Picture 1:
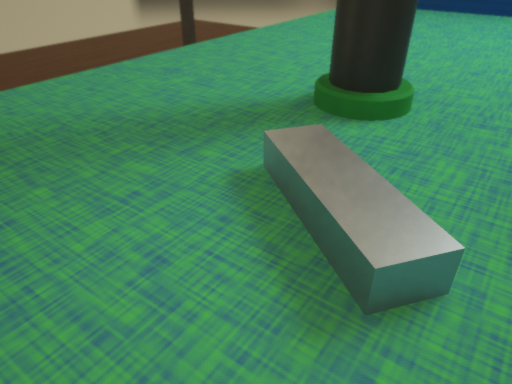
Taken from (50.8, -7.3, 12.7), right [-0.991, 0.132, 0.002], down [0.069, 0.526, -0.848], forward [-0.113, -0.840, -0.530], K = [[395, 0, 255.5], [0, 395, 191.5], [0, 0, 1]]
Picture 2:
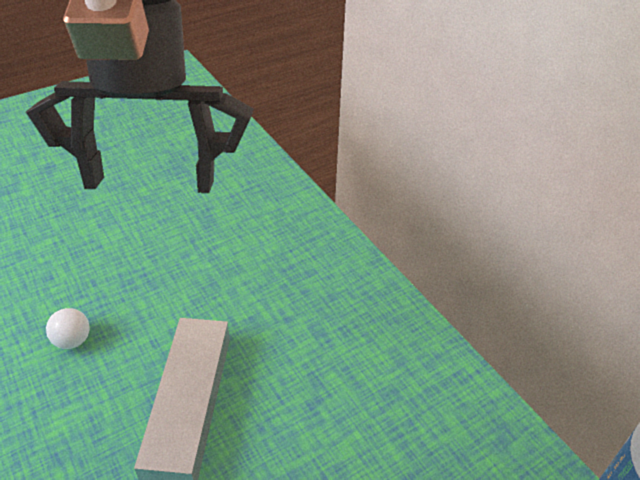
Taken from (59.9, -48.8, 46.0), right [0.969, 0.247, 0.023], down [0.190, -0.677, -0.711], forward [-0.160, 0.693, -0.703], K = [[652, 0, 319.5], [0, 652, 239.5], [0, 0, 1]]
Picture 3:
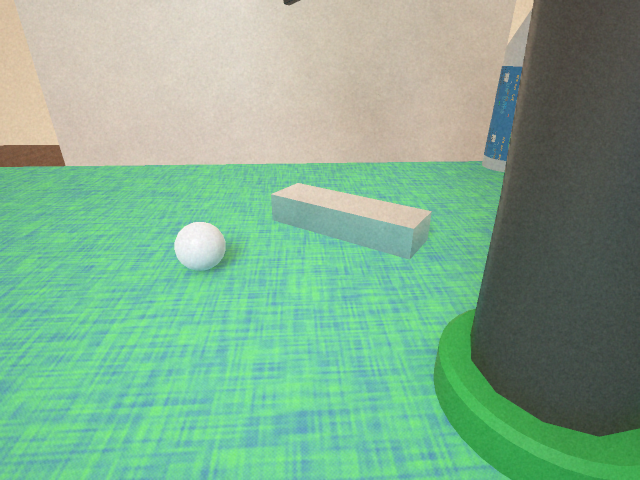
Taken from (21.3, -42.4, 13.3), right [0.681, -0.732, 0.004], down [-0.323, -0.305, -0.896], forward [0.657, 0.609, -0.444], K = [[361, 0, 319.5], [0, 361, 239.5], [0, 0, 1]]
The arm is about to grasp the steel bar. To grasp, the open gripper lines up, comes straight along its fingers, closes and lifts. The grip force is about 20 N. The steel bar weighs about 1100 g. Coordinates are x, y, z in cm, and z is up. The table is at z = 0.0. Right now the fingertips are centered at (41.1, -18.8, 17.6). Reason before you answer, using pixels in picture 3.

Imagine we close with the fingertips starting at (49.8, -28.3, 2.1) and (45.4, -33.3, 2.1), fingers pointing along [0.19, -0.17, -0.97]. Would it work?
Open fingertips: (421, 201) and (452, 233)
Their height above the table: 2.1 cm
Way in: clear.
The fingers overlap it by 0.7 cm from their tips.
They meet a corner or a slope.
That's too steep for friction to hold.
Answer: No
